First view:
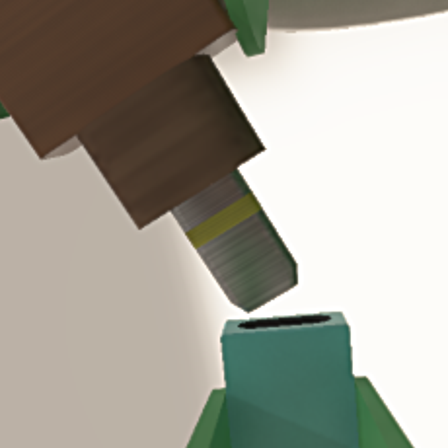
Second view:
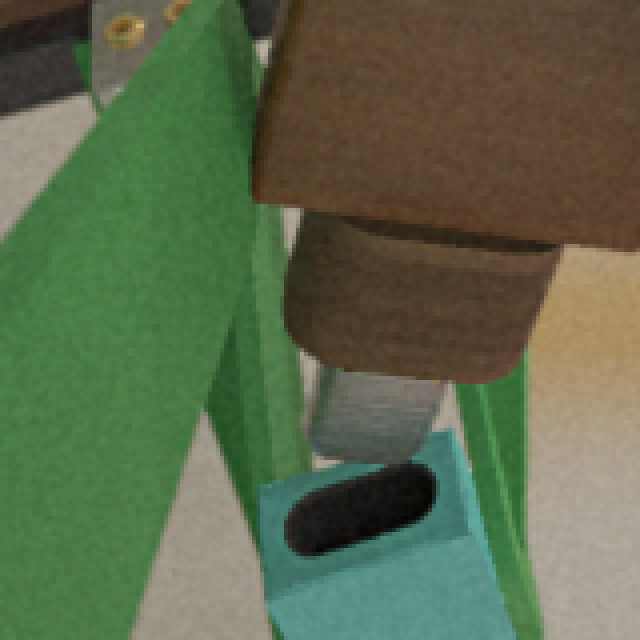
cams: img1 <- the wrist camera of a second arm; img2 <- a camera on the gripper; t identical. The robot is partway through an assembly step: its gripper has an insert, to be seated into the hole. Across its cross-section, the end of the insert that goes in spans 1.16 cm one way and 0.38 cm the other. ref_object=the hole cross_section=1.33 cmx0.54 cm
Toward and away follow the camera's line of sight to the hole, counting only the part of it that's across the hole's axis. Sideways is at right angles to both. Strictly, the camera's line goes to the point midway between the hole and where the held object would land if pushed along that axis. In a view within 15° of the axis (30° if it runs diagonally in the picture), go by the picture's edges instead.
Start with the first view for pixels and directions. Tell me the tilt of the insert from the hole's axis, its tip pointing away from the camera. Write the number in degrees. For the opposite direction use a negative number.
1
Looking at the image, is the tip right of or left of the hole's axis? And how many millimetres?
1 mm left
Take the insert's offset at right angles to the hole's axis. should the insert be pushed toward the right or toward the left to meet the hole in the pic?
toward the right
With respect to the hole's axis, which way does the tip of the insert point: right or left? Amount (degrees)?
27° right
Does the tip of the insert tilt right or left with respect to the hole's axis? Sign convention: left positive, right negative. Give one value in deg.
-27
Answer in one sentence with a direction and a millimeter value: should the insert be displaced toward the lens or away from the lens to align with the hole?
It should be displaced 3 mm away from the lens.
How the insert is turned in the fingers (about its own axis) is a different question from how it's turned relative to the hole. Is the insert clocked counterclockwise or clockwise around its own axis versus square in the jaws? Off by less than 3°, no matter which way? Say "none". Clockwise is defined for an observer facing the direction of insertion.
none
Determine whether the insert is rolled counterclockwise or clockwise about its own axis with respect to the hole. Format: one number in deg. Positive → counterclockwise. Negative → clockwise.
-8
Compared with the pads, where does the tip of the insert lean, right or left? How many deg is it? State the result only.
18° right
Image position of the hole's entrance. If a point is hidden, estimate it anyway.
(284, 321)
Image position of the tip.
(273, 298)
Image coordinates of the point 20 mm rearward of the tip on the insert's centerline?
(197, 179)
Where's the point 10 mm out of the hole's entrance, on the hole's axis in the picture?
(279, 256)
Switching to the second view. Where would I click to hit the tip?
(359, 448)
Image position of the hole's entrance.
(361, 508)
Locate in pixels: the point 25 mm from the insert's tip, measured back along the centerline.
(424, 251)
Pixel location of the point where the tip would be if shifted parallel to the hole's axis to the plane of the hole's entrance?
(371, 474)
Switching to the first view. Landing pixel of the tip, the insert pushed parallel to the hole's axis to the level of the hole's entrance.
(275, 326)
